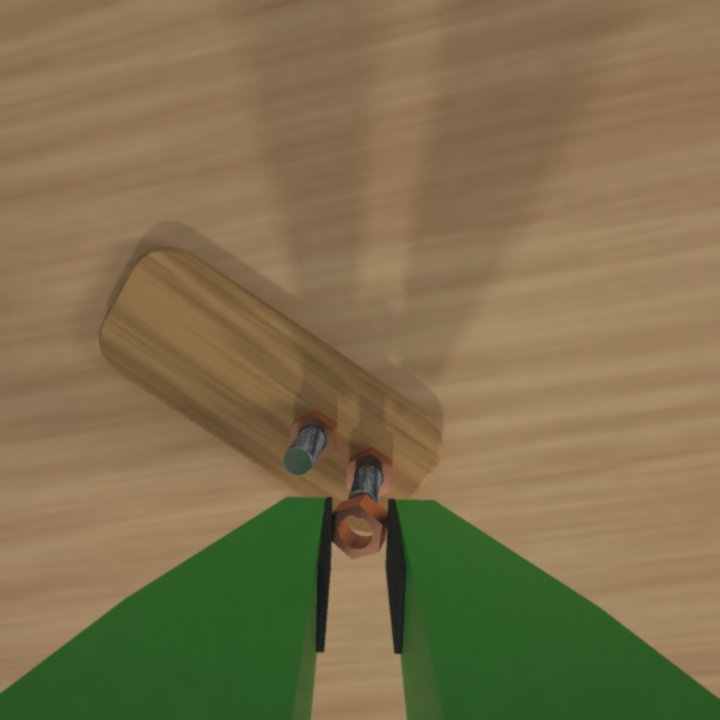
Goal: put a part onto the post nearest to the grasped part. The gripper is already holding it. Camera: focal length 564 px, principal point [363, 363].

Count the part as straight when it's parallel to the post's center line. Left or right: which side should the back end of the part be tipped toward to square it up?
Right

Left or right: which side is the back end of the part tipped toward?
Left

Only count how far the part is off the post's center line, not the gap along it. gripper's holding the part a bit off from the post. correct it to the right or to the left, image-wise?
to the left

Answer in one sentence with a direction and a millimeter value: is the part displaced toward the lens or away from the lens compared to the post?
It is displaced 2.5 mm away from the lens.
